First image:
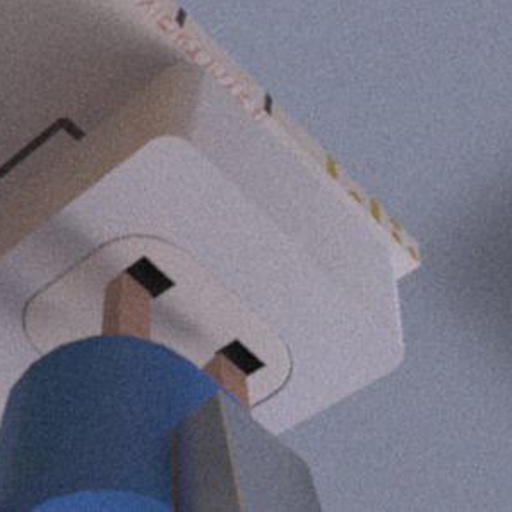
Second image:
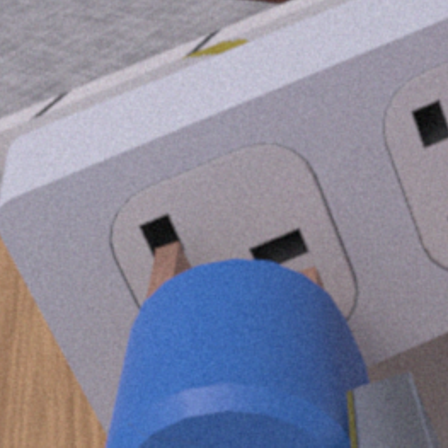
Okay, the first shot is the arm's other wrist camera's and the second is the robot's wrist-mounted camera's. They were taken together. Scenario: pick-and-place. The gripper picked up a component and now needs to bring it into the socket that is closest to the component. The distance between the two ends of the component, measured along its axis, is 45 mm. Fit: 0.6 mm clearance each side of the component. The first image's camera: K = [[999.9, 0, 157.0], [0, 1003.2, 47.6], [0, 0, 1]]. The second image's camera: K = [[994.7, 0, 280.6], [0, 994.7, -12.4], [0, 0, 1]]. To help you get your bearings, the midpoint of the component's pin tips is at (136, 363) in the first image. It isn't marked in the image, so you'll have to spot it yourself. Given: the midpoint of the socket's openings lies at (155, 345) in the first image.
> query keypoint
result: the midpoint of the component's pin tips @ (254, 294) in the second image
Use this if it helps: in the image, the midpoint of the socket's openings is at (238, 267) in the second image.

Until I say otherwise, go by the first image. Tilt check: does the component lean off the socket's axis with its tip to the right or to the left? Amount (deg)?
Left, 7 deg

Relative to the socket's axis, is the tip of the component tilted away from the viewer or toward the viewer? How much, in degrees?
Away, 9 deg

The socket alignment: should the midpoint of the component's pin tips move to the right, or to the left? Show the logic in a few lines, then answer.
Tip at (136, 363), socket at (155, 345)
Gap along the axis ≈ 5.5 mm
Pushed straight in, it lands at (141, 339)
Its miss has a component of 14.9 px to the left
Scale that way ≈ 5.9 px/mm
Offset = 14.9 / 5.9 = 2.5 mm
So: Right
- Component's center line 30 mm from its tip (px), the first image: (131, 504)
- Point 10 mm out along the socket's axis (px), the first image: (146, 389)
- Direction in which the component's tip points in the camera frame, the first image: [0.00, -0.34, 0.94]
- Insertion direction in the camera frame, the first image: [0.14, -0.45, 0.88]
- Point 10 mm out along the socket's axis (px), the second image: (247, 301)
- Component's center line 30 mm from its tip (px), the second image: (248, 432)
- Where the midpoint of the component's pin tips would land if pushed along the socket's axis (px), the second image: (249, 275)

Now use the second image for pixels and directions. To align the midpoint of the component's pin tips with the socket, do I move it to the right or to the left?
Left

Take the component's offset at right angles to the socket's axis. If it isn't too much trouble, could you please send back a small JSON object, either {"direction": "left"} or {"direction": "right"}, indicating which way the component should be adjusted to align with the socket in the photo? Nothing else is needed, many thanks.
{"direction": "left"}
